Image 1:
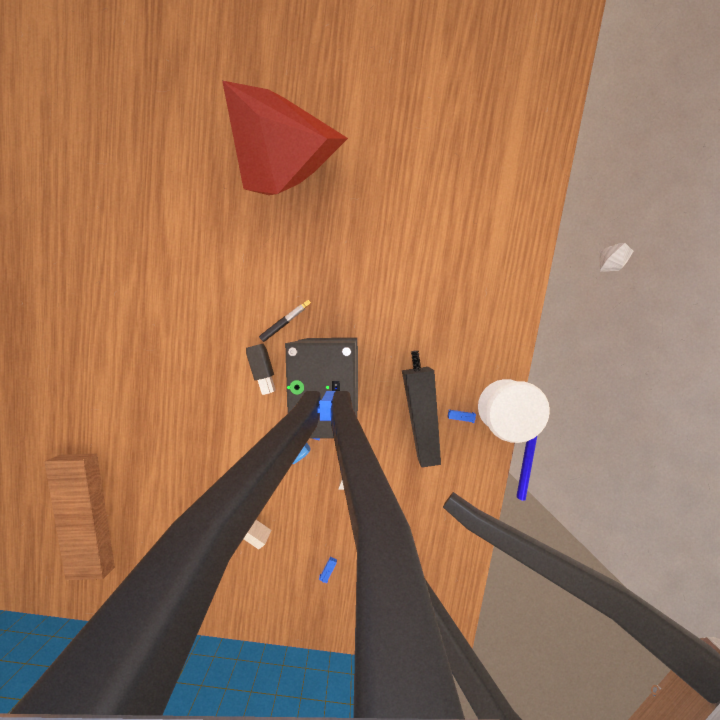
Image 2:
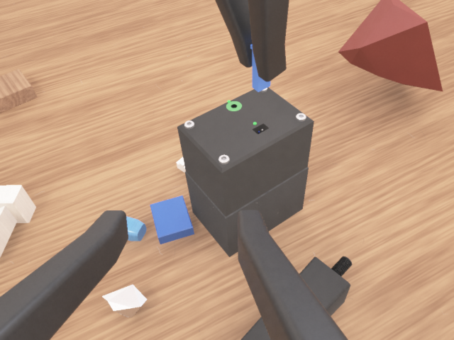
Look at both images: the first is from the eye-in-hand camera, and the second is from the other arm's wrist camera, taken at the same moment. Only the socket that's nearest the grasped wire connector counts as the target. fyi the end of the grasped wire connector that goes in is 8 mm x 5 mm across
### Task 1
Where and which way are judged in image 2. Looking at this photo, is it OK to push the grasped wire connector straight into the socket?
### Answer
Yes. It's lined up and straight, so slide it straight in.
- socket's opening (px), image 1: [335, 387]
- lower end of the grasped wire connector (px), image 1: [331, 397]
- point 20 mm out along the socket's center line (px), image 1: [332, 394]
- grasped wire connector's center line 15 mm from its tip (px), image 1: [328, 404]
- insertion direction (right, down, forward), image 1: [0.01, -0.11, 0.99]
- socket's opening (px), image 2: [260, 128]
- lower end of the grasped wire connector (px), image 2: [261, 87]
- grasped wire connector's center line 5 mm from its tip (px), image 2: [261, 79]
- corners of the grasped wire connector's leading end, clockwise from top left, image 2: [252, 88], [264, 82], [270, 86], [258, 92]
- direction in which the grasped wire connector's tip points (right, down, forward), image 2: [0.05, 0.67, 0.74]
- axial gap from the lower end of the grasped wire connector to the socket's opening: 29.1 mm
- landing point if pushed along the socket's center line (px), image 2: [260, 128]
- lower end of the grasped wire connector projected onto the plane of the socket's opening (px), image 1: [335, 387]
